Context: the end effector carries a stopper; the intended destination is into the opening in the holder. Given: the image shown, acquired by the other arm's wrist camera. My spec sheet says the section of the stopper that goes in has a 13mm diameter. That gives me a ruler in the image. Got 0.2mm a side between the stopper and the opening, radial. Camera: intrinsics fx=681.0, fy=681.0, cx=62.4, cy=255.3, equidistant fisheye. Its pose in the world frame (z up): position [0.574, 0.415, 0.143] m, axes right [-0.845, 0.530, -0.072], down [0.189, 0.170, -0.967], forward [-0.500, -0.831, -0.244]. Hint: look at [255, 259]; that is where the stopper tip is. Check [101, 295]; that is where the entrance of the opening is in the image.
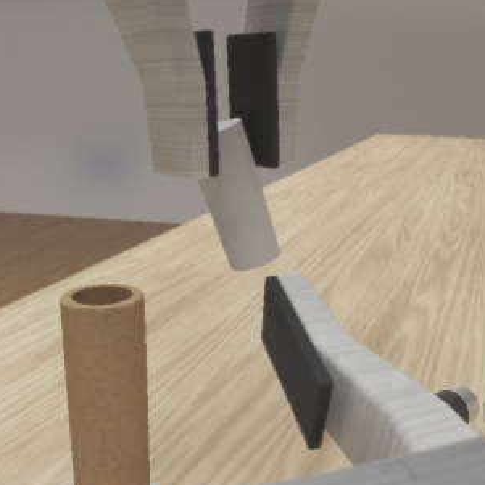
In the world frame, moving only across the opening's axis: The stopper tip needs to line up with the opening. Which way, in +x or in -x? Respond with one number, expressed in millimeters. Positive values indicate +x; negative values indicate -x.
+34.1
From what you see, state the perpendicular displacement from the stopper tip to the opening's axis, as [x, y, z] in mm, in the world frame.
[34.1, -13.1, 0.0]
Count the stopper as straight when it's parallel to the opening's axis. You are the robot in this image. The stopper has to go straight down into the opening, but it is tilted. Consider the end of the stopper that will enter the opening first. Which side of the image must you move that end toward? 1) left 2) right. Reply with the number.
1
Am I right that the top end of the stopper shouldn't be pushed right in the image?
No
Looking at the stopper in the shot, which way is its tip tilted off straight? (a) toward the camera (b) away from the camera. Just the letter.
b
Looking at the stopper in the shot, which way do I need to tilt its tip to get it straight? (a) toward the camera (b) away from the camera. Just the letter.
a
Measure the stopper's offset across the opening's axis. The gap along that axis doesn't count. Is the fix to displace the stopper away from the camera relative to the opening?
No
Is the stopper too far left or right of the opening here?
right
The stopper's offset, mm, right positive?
34.3 mm
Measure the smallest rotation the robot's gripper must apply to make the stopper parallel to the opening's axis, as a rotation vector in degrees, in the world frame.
[-9, -15, 0]
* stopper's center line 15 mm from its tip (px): [235, 198]
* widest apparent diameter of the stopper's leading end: 52 px
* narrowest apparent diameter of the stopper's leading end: 17 px
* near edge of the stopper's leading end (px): [258, 267]
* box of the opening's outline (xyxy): [70, 286, 132, 305]
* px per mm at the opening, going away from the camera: 1.5
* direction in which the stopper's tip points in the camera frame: [0.37, 0.90, 0.23]
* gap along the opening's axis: 3.6 mm
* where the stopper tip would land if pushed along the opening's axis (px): [255, 274]
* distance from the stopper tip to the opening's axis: 36.6 mm
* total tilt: 18°
